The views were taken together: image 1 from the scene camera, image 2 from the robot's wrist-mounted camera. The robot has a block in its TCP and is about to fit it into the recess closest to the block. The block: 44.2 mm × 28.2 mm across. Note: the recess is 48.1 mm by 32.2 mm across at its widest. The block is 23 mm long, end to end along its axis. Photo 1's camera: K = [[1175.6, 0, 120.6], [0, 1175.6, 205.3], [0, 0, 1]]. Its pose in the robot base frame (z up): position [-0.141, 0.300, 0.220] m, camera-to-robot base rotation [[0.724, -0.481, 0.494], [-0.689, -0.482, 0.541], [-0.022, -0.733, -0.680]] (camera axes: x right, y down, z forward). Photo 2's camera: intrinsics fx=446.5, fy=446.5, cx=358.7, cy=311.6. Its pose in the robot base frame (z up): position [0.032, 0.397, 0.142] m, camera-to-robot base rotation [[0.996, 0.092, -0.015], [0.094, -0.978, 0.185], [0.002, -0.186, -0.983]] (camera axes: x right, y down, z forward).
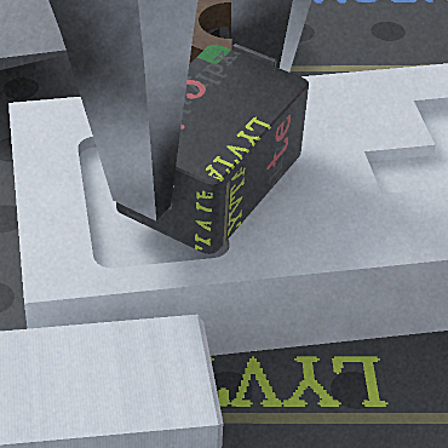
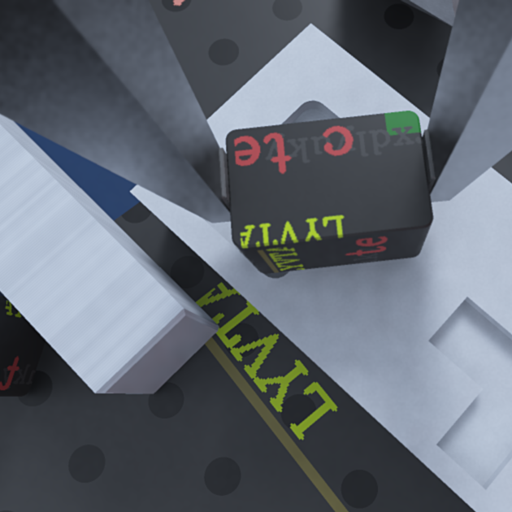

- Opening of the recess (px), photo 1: (150, 193)
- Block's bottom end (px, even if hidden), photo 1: (210, 180)
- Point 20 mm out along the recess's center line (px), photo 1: (149, 130)
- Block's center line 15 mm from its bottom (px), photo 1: (212, 134)
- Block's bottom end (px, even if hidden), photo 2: (334, 216)
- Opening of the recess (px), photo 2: (294, 185)
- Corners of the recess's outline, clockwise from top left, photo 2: (192, 209), (311, 94), (394, 162), (276, 285)
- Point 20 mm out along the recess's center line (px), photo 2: (282, 146)
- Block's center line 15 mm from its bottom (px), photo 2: (330, 192)
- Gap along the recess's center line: 2.1 mm
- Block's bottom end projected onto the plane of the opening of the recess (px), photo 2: (335, 219)
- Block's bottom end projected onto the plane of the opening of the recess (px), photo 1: (210, 186)
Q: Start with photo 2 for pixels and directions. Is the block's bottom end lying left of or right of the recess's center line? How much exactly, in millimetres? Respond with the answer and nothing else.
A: 8.9 mm right
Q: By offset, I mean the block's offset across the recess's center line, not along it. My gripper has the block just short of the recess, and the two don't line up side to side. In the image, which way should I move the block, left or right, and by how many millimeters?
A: Left, 8.9 mm
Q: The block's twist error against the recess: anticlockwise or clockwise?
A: The twist error is clockwise.
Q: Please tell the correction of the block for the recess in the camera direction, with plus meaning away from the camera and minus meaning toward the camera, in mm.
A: +12.1 mm
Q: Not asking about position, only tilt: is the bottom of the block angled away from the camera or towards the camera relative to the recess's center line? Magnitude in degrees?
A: 0.8° away
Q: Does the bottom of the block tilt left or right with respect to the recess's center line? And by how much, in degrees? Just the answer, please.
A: 1.3° right
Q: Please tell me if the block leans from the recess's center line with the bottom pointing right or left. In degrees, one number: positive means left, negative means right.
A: -1.3
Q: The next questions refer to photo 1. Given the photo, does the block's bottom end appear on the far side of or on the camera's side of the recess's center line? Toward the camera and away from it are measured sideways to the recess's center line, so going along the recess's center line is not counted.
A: Far side
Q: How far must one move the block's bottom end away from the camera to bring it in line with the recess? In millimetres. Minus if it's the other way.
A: -2.8
